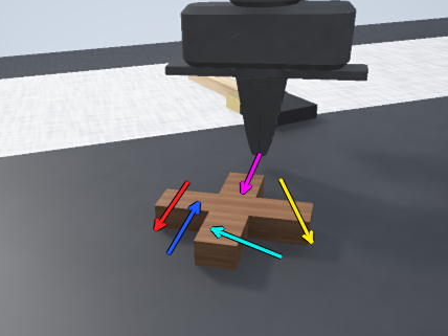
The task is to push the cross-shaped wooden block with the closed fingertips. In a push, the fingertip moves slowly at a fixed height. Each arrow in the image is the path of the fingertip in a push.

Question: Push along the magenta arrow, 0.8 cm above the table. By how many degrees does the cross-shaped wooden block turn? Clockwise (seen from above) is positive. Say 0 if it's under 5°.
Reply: 0
